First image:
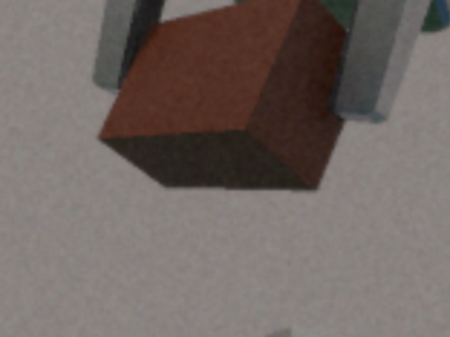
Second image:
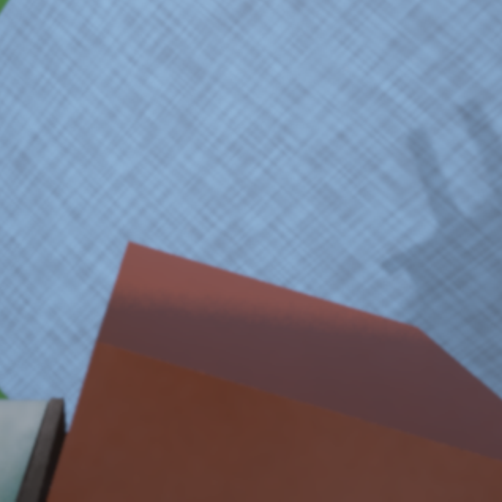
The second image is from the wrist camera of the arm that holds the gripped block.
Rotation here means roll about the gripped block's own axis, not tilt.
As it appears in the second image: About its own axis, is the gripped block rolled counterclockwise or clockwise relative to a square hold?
clockwise
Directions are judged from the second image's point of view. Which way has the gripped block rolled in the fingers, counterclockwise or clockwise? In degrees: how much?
clockwise, 16.7 degrees
